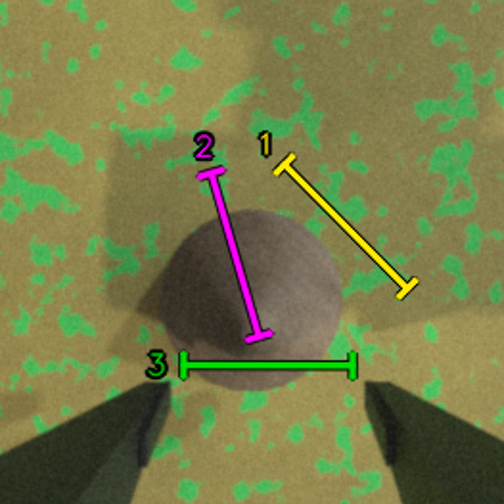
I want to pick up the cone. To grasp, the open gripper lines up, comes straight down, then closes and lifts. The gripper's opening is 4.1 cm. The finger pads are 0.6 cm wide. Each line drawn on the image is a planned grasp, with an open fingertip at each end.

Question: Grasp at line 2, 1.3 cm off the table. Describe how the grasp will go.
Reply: A finger hits the cone on the way in.
